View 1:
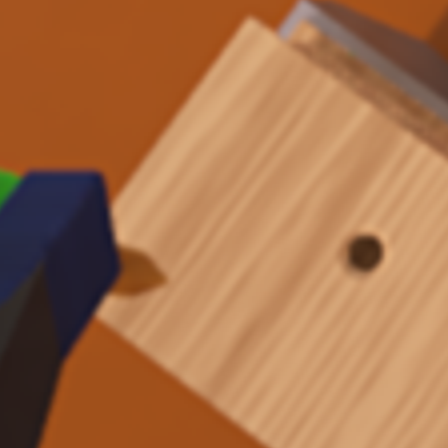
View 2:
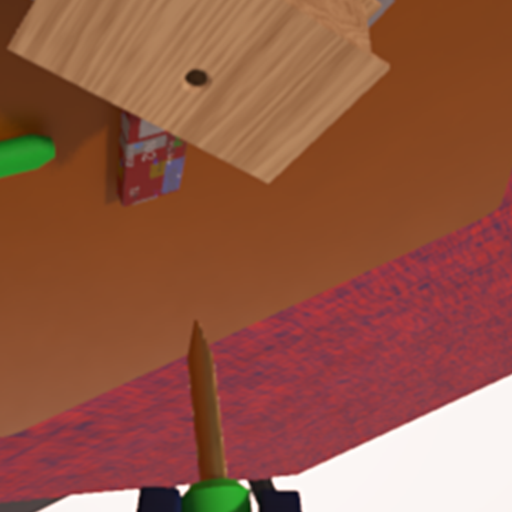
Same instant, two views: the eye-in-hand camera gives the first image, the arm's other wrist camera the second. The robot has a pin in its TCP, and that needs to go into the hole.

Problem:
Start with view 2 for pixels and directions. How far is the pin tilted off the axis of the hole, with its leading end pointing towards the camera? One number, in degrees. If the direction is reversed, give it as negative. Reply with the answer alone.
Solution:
12
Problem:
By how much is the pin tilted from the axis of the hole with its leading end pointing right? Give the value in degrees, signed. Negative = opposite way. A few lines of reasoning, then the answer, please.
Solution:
Leading end at (196, 321)
30 mm back along its center line: (211, 465)
If it were straight, that would be at (191, 454)
The difference has a component of 21.5 px right
At about 5.36 px/mm, that's 21.5 / 5.36 = 4.0 mm
Its tail end leans asin(4.0 / 30) = 8° that way, so its leading end points left
Final answer: -8
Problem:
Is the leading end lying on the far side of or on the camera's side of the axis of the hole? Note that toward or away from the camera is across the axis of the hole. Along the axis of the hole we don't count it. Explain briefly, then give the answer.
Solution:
View 2: leading end at (196, 321), hole at (196, 81)
View 1: leading end at (166, 281), hole at (363, 253)
Let g be the gap along the axis, d the offset away from view 2's camera, and s the offset to the right in view 2
s ≈ 2.1 mm
In view 2 it looks 46.4 mm out along the axis: 0.64 g + 0.77 d - 0.01 s = 46.4
In view 1 it looks -4.0 mm across the axis (down is positive): -0.94 d - 0.34 s = -4.0
Solving: g = 68.3 mm, d = 3.5 mm
Final answer: far side
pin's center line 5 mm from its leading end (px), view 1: (143, 276)
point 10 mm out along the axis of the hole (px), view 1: (342, 260)
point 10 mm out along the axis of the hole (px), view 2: (194, 109)
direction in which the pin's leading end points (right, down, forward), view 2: [-0.10, -0.93, 0.36]
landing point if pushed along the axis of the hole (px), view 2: (204, 92)
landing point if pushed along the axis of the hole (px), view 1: (352, 228)
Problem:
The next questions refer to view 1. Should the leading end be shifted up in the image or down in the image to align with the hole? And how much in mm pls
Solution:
down, 4.0 mm
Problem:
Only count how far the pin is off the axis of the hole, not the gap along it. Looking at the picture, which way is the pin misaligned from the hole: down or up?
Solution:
Up
